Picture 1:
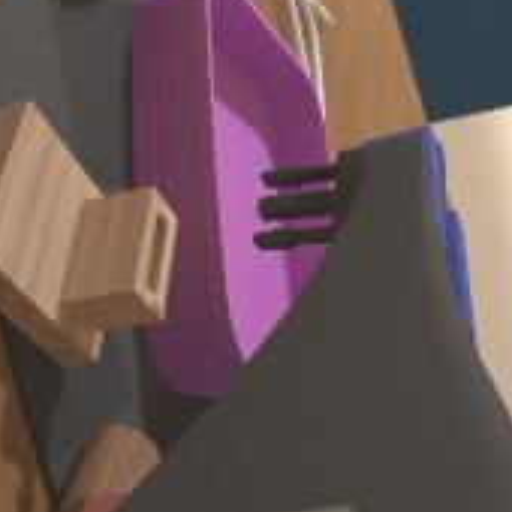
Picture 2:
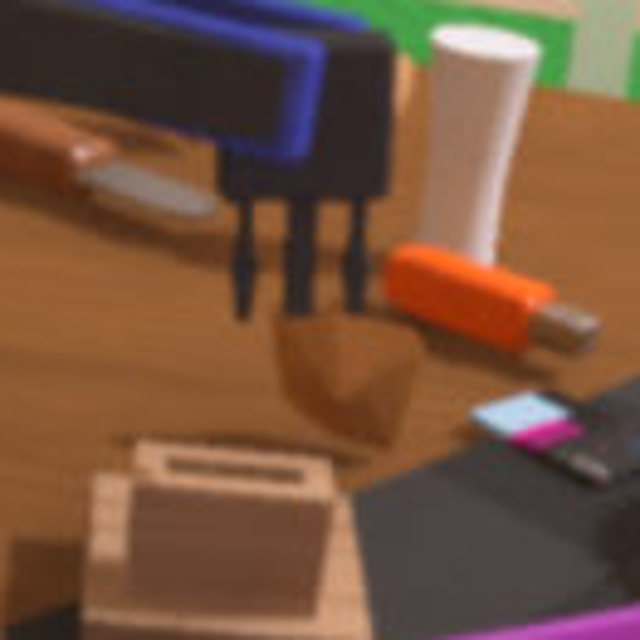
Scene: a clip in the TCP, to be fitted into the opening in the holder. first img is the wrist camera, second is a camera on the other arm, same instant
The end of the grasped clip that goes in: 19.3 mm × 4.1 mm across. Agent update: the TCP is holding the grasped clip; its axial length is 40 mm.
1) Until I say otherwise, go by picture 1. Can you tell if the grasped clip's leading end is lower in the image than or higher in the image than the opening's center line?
Higher

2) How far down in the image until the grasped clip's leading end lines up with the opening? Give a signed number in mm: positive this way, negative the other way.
5

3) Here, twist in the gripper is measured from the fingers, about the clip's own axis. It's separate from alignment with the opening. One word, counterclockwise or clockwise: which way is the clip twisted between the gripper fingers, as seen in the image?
counterclockwise

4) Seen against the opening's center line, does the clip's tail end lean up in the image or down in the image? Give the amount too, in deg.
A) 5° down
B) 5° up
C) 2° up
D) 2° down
A

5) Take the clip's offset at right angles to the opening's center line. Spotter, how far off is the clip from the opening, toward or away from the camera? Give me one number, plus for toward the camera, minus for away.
-3 mm

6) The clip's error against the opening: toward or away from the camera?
Away

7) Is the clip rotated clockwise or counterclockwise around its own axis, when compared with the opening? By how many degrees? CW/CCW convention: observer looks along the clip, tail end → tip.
Counterclockwise, 6°

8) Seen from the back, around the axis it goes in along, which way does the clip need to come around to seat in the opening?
Clockwise

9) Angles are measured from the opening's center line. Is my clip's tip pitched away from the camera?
Yes.

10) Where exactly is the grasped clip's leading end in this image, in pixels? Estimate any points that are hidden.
(260, 210)

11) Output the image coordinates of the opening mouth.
(157, 252)

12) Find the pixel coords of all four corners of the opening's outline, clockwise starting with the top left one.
(158, 209), (168, 222), (156, 296), (145, 284)

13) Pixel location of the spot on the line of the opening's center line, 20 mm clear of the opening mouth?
(239, 236)

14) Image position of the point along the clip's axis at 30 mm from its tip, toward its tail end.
(397, 195)

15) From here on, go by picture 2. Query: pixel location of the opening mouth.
(234, 471)

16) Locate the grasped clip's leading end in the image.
(298, 313)

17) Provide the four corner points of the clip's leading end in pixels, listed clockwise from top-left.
(233, 309), (357, 306), (363, 318), (237, 322)

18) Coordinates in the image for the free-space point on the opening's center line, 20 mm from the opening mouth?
(251, 341)

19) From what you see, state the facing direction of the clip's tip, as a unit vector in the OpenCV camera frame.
[0.02, 0.92, 0.39]

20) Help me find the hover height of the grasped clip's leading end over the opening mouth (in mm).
25 mm

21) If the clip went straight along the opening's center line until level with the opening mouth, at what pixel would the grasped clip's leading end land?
(275, 473)

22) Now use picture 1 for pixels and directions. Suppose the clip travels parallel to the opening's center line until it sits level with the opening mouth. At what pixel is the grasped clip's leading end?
(159, 230)
